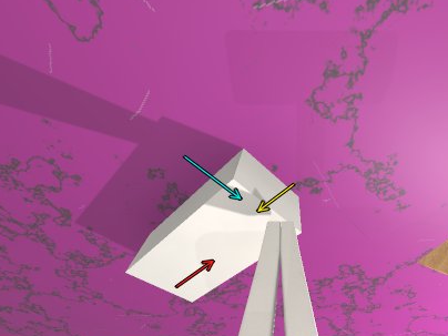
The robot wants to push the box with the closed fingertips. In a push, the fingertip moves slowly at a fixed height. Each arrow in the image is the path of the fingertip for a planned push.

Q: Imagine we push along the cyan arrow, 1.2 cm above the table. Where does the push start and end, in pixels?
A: From (184, 156) to (240, 198)

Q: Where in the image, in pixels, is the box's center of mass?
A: (215, 233)

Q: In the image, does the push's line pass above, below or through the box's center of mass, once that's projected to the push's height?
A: Above it

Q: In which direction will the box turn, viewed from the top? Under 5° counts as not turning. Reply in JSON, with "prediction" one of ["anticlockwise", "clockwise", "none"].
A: {"prediction": "clockwise"}
